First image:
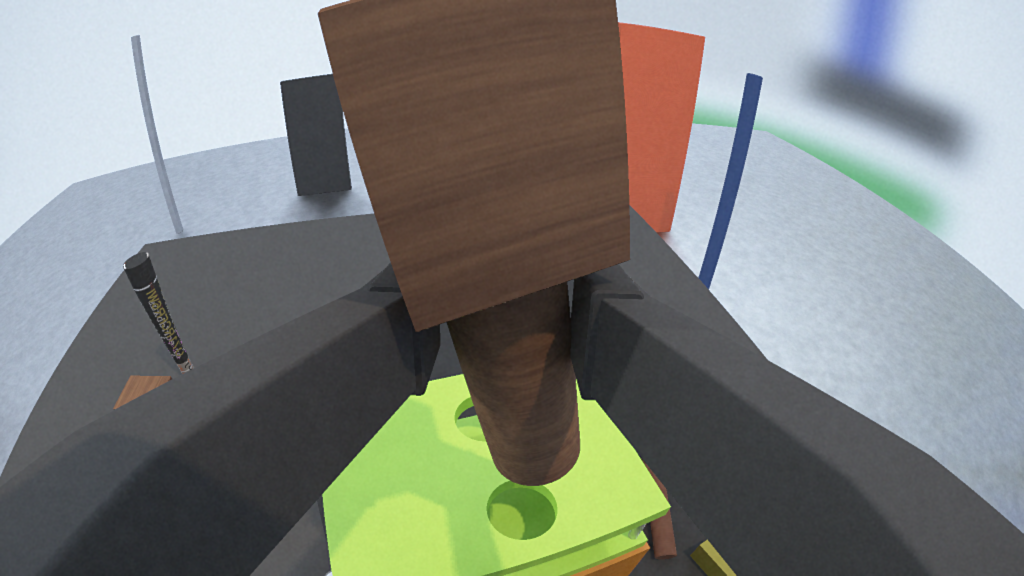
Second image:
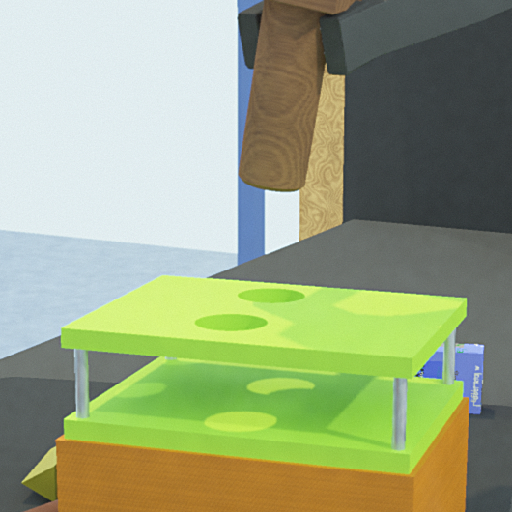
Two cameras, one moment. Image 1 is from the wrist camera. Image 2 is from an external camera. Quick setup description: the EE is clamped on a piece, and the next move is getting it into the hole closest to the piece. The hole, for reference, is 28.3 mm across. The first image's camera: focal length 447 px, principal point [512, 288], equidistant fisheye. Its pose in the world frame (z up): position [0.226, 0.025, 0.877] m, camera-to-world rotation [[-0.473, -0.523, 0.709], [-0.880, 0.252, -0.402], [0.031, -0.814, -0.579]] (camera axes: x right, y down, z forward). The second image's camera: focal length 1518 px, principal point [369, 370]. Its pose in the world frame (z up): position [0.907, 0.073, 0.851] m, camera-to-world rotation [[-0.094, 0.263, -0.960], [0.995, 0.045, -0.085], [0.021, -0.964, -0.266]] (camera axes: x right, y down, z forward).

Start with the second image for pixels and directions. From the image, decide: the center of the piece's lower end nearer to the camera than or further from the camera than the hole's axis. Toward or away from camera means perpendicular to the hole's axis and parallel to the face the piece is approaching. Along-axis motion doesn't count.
further
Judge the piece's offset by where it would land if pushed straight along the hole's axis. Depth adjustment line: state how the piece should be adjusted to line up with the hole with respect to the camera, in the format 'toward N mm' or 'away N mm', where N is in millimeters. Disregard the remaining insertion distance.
toward 3 mm
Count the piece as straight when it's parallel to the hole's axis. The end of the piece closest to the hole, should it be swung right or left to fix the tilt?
It should be swung right.
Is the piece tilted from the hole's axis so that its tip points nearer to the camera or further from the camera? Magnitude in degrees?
6 degrees further
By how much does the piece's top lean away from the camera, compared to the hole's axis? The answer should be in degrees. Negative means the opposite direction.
-6
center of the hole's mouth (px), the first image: [522, 508]
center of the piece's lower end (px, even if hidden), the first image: [536, 450]
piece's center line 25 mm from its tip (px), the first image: [526, 402]
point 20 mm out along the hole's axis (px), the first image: [524, 484]
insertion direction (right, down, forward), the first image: [-0.03, 0.81, 0.58]
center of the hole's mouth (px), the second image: [271, 295]
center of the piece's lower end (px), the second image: [270, 183]
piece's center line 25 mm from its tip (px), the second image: [280, 124]
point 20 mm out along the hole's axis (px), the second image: [271, 248]
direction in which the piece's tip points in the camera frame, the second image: [-0.18, 0.92, 0.35]
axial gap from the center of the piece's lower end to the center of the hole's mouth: 46 mm
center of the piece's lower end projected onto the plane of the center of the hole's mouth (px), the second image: [270, 293]
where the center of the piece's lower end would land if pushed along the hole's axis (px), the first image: [527, 513]
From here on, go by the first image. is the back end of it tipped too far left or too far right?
left
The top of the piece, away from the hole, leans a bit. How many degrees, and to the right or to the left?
10° to the left
